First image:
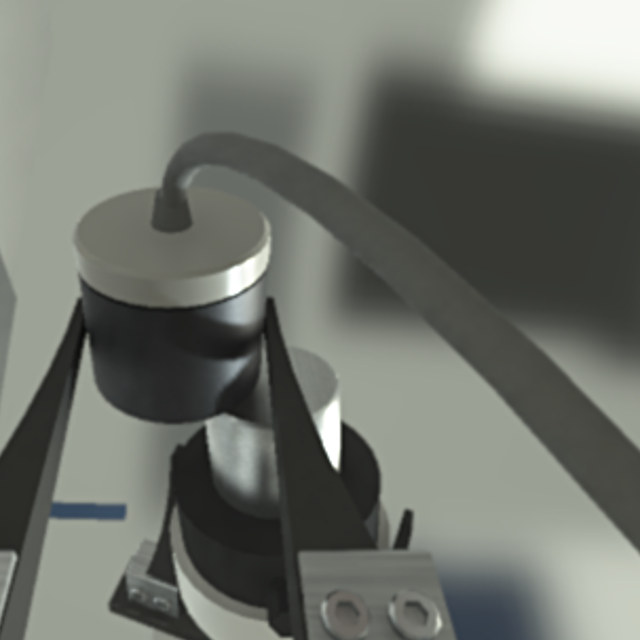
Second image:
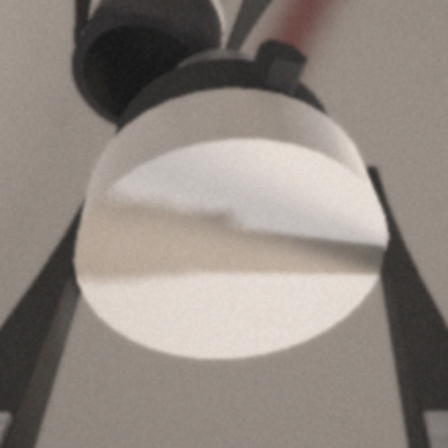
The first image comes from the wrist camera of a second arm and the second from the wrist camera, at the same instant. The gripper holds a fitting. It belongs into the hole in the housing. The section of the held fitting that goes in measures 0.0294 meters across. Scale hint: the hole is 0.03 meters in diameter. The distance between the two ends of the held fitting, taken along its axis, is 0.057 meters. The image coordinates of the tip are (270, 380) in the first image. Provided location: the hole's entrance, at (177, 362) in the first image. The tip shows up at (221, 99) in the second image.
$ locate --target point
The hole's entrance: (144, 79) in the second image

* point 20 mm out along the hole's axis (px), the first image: (180, 427)
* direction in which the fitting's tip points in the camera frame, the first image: [-0.09, -0.88, -0.47]
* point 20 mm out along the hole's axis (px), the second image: (128, 127)
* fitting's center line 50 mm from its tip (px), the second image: (234, 237)
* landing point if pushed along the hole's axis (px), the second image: (222, 94)
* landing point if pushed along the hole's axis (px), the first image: (270, 371)
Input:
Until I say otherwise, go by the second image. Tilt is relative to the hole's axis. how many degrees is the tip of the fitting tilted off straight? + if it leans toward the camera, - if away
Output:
-6°
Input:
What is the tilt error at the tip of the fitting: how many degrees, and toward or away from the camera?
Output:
6° away from the camera
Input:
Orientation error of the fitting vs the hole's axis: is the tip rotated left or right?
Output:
left
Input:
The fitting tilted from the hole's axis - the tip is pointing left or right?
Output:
left
